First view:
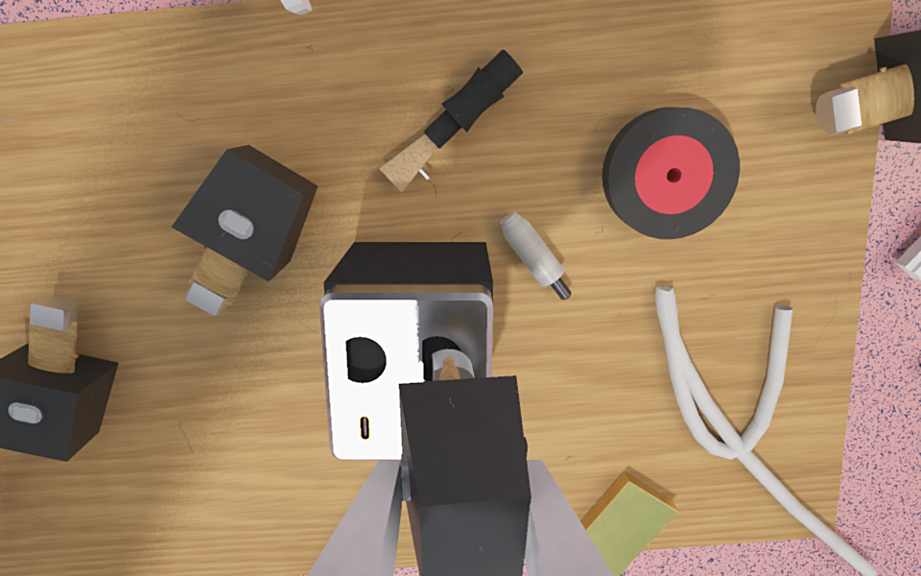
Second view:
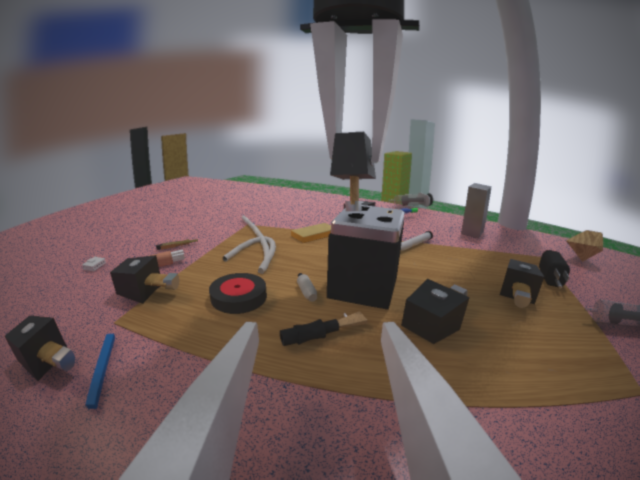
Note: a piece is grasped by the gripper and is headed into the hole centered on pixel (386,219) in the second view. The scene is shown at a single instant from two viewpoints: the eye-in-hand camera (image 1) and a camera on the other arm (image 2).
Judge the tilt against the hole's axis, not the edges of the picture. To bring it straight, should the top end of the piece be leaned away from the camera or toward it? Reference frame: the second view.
Lean it 15 degrees toward the camera.

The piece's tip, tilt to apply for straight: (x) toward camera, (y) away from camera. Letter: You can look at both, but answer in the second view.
y

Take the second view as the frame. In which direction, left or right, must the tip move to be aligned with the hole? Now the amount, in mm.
right, 27.4 mm

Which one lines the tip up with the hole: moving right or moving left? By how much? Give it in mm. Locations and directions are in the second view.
right, 27.4 mm
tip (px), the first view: (446, 368)

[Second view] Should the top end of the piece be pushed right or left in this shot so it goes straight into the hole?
Right.
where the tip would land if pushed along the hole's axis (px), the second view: (354, 214)

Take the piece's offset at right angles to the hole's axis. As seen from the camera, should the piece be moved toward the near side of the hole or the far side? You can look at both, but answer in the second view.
near

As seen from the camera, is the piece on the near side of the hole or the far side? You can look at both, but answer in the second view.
far
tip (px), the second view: (354, 211)
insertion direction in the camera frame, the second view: [-0.02, 0.93, 0.37]
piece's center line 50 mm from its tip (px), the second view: (354, 153)
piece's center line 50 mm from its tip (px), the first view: (466, 493)
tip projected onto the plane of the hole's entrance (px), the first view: (446, 364)

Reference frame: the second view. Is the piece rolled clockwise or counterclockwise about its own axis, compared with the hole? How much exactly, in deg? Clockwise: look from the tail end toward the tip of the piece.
0°
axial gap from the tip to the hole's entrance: 3.0 mm
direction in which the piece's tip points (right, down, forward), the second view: [0.01, 0.99, 0.10]
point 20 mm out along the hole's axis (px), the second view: (388, 196)
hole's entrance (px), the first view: (361, 360)

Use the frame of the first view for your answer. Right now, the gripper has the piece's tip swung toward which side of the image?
Left

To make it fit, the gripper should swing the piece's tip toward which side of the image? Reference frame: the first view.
Right
